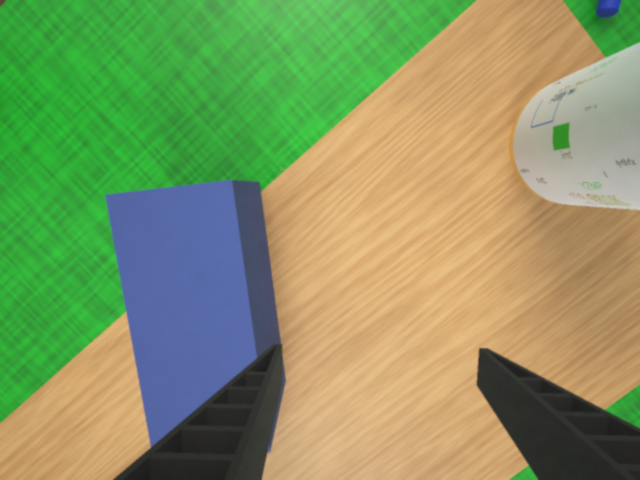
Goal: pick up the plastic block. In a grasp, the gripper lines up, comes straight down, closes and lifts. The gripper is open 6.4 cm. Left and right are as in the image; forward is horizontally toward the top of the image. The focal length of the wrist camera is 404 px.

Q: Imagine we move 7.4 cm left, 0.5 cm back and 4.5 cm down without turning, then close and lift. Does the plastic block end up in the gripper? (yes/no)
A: yes

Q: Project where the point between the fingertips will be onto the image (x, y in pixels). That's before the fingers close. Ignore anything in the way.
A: (200, 329)

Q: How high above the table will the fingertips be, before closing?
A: 5.3 cm
